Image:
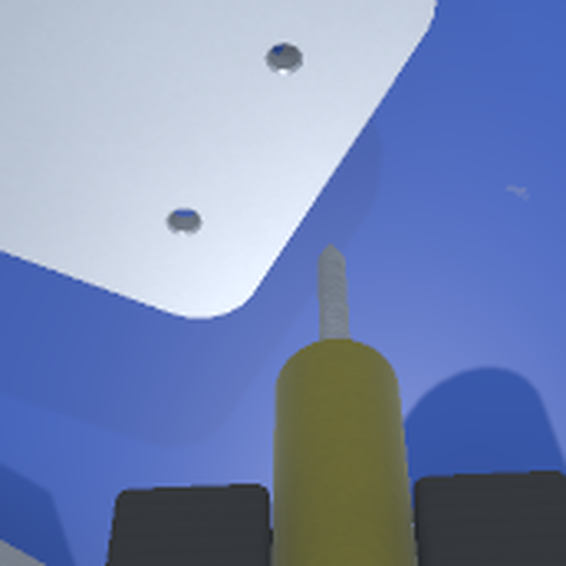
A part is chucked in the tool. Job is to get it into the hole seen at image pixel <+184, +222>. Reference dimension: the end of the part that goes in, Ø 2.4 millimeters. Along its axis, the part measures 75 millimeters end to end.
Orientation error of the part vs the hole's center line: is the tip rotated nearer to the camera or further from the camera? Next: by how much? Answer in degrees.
15° further
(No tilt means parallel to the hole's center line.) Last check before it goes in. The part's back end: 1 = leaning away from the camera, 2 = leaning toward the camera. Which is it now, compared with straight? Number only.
2
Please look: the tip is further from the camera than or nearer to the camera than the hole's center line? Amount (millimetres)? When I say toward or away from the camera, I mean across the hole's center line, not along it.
7.9 mm nearer
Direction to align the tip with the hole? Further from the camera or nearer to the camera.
Further
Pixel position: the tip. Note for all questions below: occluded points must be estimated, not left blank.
(330, 244)
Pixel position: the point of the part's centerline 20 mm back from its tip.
(335, 351)
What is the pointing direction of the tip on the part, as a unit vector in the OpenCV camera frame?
[-0.01, -0.40, 0.91]
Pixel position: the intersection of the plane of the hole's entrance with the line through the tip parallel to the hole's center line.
(326, 156)
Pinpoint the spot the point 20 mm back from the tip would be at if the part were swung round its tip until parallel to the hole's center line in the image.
(338, 404)
